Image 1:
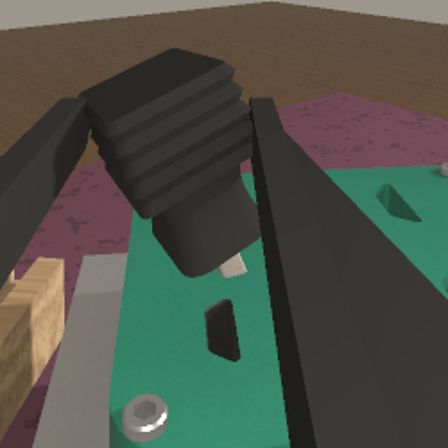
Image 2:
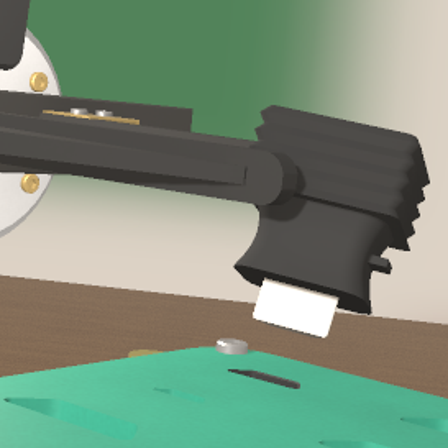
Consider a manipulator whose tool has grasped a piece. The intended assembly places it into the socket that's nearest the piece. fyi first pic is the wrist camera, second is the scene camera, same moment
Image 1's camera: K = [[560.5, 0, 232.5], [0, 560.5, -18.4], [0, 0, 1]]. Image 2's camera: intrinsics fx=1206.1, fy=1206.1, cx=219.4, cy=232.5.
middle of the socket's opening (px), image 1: [221, 328]
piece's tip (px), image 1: [222, 261]
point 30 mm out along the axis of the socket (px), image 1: [221, 158]
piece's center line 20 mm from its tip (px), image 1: [180, 162]
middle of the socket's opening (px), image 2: [267, 377]
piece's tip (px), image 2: [290, 329]
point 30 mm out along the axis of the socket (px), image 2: [286, 209]
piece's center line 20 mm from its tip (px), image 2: [323, 222]
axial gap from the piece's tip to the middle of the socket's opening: 9.5 mm
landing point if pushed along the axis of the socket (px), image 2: [284, 383]
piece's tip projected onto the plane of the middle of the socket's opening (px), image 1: [222, 311]

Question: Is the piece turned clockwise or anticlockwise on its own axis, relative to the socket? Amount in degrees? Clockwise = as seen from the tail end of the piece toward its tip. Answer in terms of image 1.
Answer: 19° anticlockwise

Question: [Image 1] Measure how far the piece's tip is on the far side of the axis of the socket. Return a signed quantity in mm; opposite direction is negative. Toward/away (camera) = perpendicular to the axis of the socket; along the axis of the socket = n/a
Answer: 4.2

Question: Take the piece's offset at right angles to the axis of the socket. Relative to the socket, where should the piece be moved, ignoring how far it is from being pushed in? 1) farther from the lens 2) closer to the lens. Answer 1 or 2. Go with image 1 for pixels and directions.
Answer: 2
